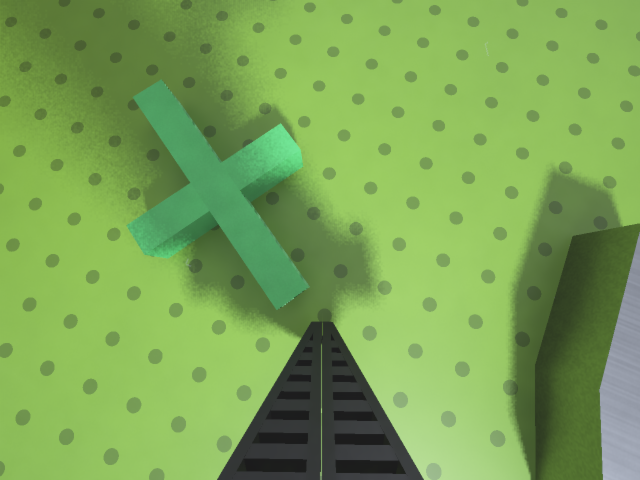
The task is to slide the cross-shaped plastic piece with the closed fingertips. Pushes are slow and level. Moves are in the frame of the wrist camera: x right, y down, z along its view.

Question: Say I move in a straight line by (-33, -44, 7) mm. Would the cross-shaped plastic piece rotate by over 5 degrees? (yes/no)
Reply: no
